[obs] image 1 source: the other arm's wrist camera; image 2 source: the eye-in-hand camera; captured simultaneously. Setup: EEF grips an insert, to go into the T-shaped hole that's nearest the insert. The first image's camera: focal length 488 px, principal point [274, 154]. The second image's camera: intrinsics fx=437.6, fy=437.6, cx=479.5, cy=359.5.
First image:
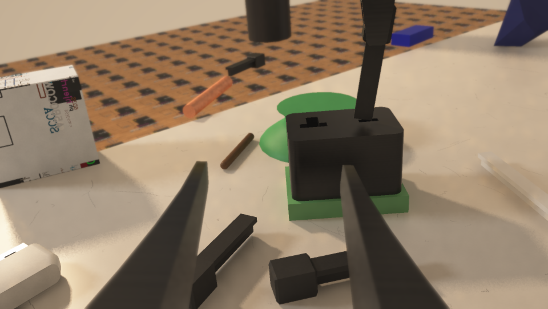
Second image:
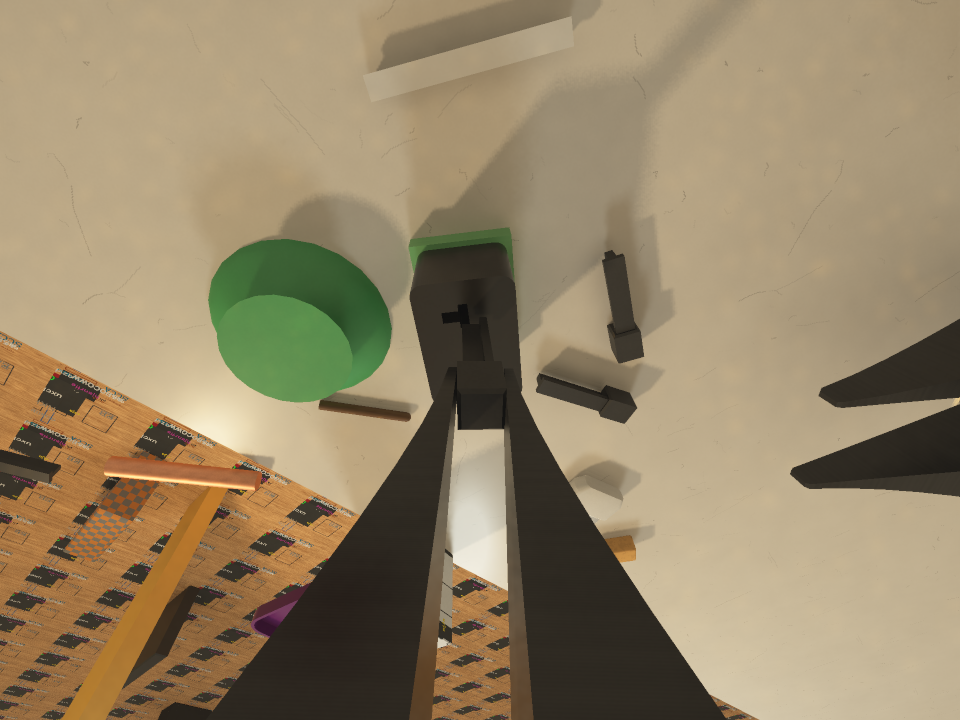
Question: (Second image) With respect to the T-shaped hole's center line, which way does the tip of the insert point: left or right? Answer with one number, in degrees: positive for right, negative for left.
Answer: -0.6
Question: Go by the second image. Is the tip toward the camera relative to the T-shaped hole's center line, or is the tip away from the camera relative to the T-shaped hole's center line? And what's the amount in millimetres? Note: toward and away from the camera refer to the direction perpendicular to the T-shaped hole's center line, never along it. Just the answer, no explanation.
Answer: 2.8 mm away
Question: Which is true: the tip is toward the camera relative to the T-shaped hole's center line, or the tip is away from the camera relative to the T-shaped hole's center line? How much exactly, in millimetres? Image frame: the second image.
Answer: 2.8 mm away
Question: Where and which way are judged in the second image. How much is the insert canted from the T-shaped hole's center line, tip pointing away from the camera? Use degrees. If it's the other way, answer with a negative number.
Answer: +8.6
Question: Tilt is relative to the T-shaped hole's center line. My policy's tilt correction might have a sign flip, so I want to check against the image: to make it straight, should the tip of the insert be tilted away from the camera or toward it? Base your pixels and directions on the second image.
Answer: The tip should be tilted toward the camera.
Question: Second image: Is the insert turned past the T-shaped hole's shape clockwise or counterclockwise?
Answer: clockwise
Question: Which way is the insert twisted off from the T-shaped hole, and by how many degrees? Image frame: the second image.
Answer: Clockwise, 7.4°
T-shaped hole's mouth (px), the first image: [367, 118]
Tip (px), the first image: [362, 116]
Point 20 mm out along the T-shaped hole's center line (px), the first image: [367, 80]
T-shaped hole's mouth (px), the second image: [455, 317]
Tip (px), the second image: [474, 328]
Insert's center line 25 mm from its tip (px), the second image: [477, 359]
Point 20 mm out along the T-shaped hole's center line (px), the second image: [454, 347]
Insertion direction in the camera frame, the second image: [-0.04, -0.58, 0.82]
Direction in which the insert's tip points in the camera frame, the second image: [-0.05, -0.45, 0.89]
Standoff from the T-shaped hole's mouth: 3.7 mm
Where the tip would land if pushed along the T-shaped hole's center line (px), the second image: [473, 323]
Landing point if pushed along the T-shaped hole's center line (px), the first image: [362, 123]
